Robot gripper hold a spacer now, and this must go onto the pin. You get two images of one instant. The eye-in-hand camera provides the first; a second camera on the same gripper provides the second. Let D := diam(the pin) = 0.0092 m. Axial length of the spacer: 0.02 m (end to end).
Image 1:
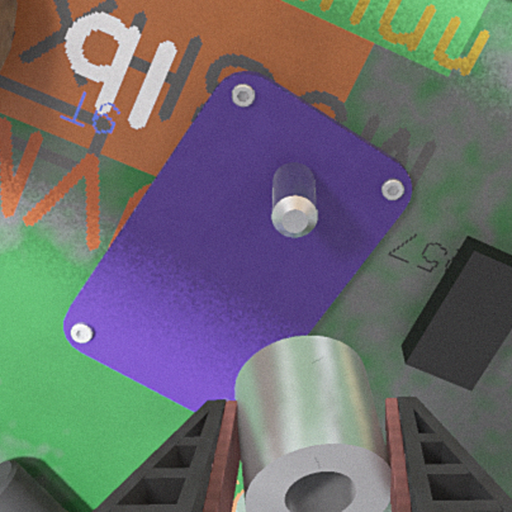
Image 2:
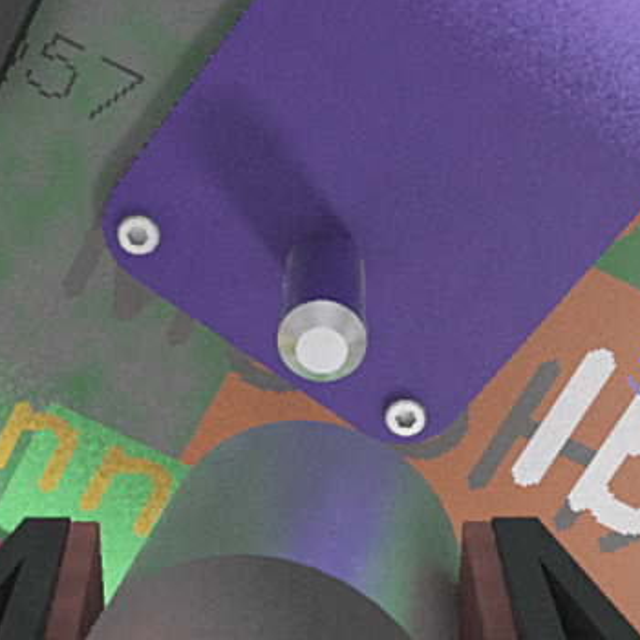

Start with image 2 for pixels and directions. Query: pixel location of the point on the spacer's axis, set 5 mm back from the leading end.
[297, 602]
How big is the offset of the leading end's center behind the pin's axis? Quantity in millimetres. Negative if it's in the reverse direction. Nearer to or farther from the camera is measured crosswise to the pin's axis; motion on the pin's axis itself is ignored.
-7
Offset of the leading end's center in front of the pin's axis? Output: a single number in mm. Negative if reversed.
7
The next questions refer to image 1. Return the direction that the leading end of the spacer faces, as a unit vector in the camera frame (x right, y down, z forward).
[-0.15, -0.51, 0.85]
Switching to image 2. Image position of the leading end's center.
[308, 566]
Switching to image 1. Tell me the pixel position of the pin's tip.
[294, 221]
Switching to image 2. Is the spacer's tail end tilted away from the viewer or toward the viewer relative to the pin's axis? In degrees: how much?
Toward, 10.9°
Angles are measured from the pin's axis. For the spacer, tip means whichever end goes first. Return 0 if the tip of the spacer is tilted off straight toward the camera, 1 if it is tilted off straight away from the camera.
1
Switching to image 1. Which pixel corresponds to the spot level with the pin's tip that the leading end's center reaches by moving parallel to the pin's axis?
[296, 252]
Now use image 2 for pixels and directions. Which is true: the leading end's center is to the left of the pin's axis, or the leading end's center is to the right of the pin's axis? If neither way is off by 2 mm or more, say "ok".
ok
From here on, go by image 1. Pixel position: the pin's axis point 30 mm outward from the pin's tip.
[296, 297]
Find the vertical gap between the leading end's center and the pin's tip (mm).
44 mm
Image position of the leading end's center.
[300, 383]
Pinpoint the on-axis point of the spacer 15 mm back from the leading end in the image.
[314, 462]
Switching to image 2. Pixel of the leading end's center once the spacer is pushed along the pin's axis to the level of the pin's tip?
[321, 288]
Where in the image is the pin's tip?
[321, 350]
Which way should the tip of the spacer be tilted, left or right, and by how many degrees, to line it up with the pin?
Left, 6.5 degrees
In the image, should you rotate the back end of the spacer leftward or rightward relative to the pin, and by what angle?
Rightward, 6.5°
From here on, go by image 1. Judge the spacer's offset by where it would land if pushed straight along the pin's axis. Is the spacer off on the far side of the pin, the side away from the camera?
Yes
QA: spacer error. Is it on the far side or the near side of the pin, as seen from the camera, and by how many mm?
Far side, 7 mm
